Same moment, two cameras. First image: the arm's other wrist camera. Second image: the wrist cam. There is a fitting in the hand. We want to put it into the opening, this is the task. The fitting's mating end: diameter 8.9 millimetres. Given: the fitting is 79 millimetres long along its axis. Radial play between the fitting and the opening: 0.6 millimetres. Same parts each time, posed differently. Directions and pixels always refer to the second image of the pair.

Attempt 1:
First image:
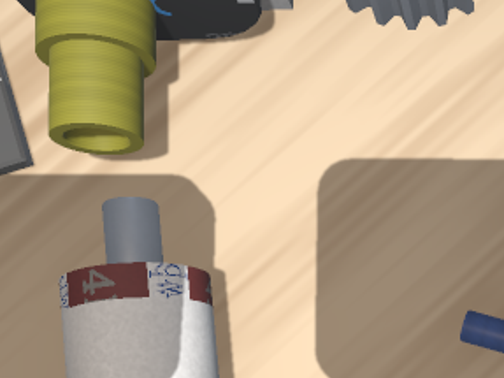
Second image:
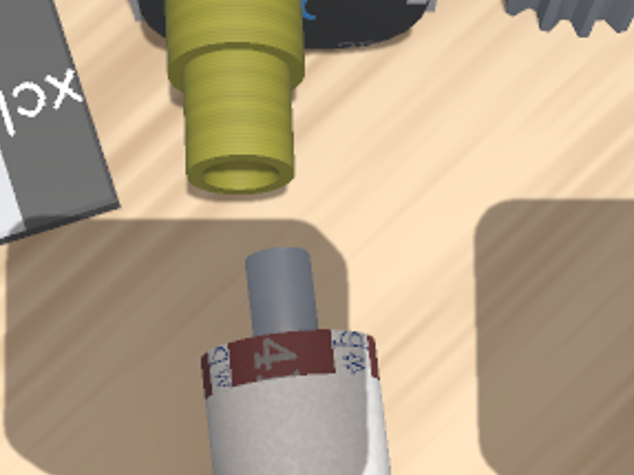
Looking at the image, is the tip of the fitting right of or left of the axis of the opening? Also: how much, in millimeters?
right, 4.4 mm
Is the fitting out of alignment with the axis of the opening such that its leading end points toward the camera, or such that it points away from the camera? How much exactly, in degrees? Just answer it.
toward, 1 degree
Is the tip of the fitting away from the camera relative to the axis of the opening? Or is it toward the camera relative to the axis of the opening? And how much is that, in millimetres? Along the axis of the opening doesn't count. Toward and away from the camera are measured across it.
away, 2.8 mm
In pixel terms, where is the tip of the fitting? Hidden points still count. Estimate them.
[277, 256]
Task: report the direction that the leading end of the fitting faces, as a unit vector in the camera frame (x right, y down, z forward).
[-0.12, -0.99, 0.09]

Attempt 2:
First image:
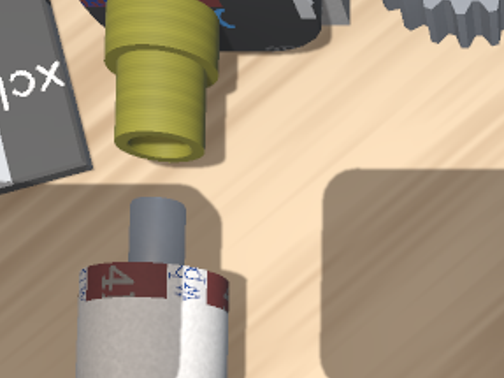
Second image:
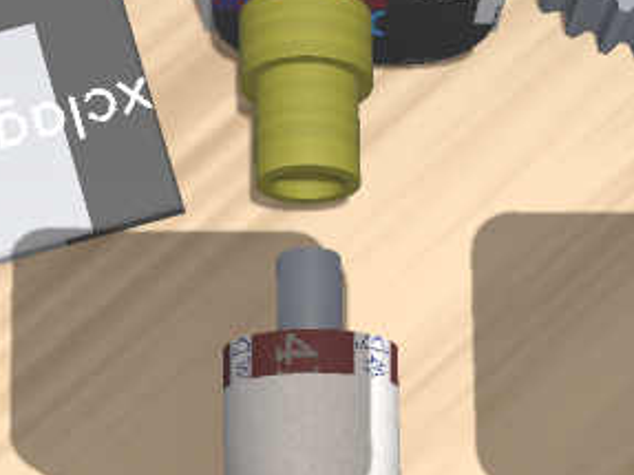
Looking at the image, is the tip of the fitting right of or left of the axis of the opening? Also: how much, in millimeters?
0.0 mm
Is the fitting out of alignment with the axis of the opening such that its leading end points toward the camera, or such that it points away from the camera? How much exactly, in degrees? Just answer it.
0 degrees
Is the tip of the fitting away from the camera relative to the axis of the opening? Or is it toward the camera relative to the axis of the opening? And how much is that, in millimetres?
0.0 mm
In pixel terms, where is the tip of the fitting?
[309, 256]
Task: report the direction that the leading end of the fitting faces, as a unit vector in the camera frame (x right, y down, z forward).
[-0.02, -0.99, 0.12]
